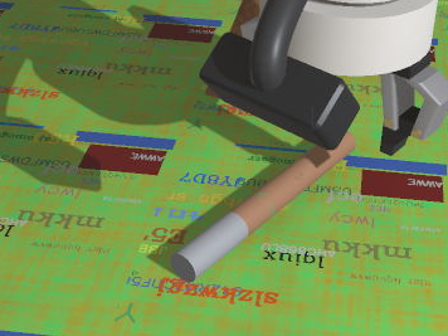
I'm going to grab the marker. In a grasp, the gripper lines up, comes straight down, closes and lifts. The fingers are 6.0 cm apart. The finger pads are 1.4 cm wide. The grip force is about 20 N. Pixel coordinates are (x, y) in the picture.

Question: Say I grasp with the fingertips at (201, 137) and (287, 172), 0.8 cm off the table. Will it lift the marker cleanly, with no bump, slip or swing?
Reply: No.
